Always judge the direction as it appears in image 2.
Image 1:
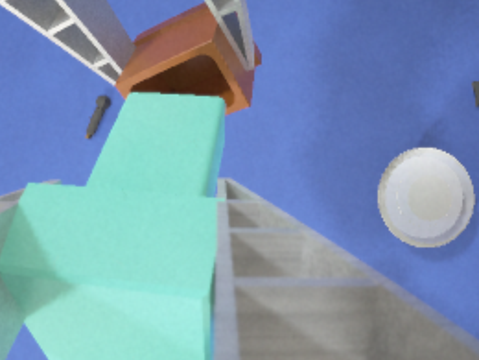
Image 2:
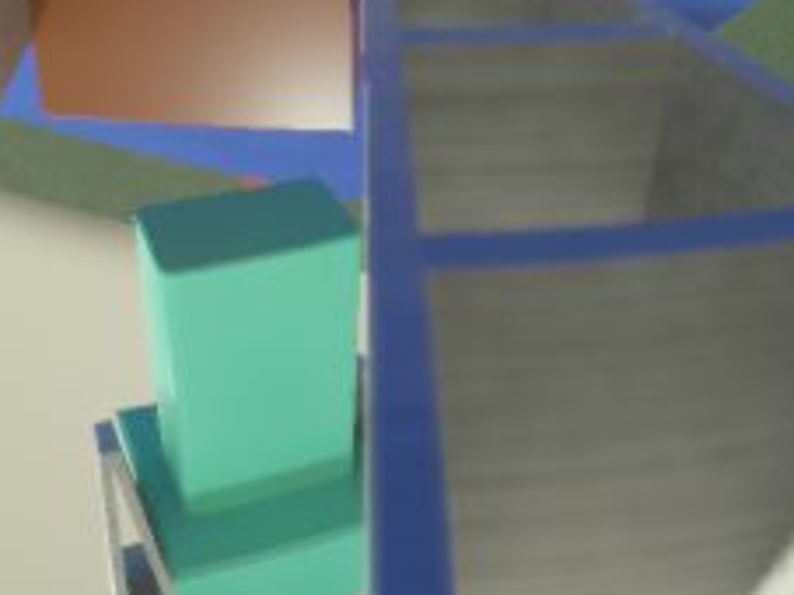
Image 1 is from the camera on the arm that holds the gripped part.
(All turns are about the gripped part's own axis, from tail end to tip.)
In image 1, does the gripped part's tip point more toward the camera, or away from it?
away
